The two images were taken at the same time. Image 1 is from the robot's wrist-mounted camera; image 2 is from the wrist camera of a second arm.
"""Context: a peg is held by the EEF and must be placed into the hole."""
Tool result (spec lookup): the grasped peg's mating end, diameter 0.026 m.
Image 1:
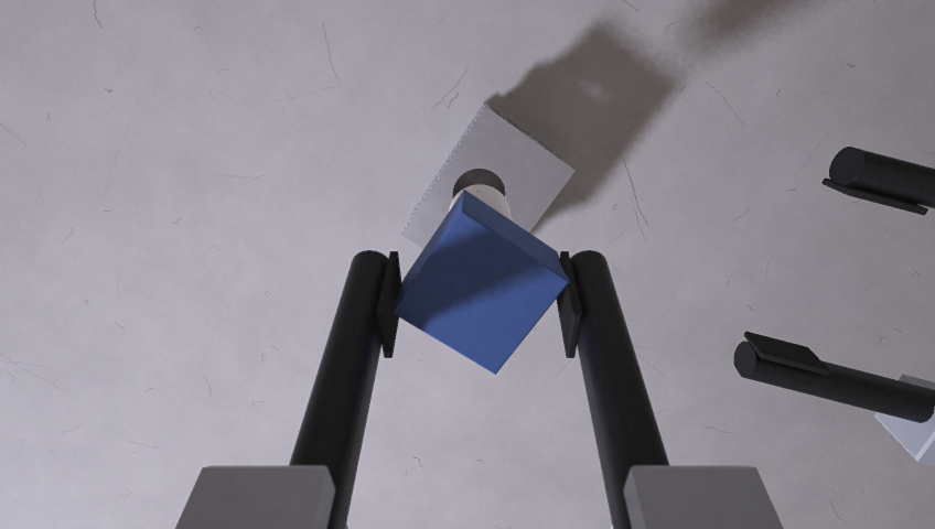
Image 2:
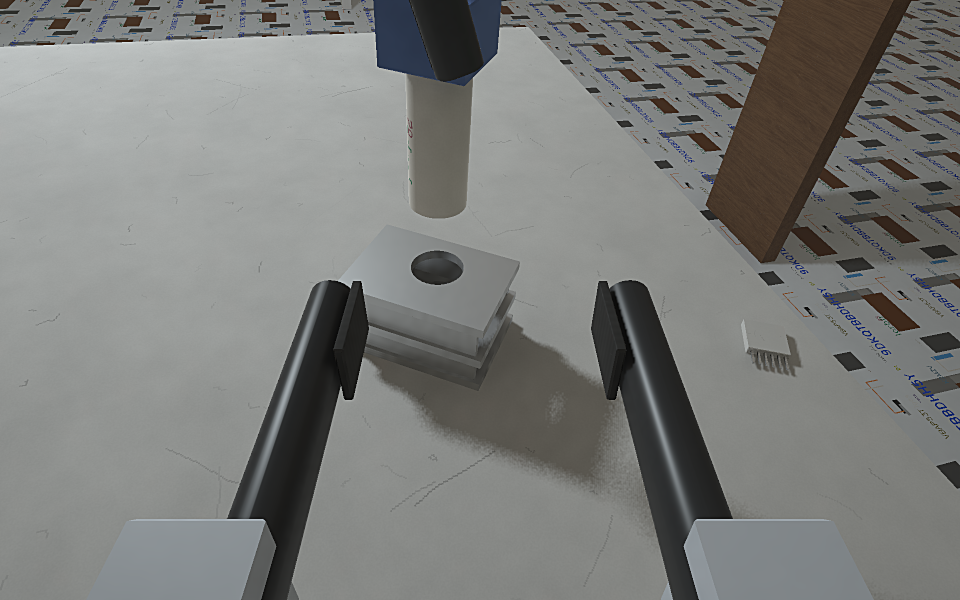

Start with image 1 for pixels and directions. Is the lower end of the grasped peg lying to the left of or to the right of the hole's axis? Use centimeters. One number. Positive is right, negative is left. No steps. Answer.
0.01
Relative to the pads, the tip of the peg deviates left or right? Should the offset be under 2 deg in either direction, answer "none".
none
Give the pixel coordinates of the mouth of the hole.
(479, 195)
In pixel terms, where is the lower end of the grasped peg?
(479, 214)
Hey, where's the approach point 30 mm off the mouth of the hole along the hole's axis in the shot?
(479, 209)
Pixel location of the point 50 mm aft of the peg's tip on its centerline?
(479, 251)
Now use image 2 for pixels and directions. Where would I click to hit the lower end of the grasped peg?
(437, 201)
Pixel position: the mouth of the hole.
(437, 267)
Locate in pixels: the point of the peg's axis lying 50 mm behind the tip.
(439, 94)
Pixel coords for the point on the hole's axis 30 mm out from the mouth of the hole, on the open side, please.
(437, 217)
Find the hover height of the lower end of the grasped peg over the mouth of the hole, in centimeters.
3.87 cm
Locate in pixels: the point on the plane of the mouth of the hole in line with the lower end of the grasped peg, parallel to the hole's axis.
(437, 267)
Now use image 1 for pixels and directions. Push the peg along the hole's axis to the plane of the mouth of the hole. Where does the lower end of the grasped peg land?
(479, 195)
